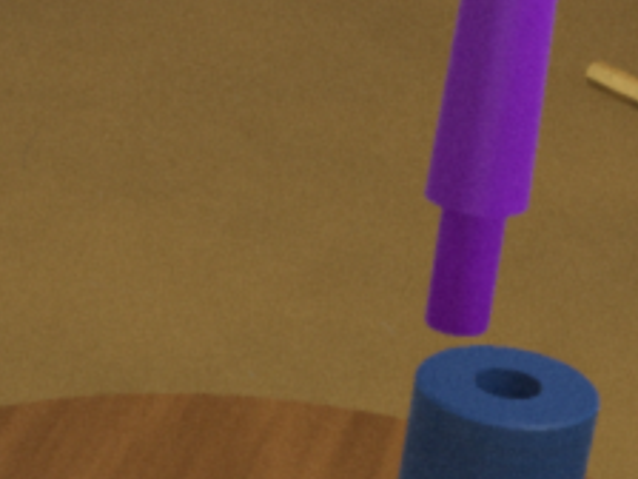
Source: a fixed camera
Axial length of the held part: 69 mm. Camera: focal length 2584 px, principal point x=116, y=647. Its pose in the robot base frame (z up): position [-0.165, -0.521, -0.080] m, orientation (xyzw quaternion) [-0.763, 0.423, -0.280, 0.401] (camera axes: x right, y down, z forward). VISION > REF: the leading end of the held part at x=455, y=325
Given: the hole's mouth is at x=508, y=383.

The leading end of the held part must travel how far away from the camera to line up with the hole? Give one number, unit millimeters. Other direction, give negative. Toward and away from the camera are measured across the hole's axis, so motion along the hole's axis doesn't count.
6
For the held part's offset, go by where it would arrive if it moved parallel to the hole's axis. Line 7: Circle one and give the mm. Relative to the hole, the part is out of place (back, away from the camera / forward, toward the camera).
Forward, toward the camera, 6 mm
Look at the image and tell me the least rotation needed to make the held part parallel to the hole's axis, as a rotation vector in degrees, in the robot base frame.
[1, -2, 0]
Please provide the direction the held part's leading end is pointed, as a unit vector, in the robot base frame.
[-0.04, -0.02, -1.00]
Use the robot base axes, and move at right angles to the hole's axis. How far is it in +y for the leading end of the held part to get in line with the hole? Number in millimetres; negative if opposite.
-4
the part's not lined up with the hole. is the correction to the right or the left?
to the right
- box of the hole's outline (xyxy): [473, 368, 542, 399]
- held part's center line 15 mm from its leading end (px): x=480, y=171
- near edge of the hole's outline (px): x=505, y=398
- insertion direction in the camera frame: [-0.09, 0.85, 0.52]
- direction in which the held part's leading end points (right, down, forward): [-0.09, 0.87, 0.48]
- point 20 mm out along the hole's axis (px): x=543, y=189
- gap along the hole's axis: 8 mm
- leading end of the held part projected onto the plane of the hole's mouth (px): x=443, y=397
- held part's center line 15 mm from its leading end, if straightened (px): x=481, y=173
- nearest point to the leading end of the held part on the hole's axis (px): x=521, y=311
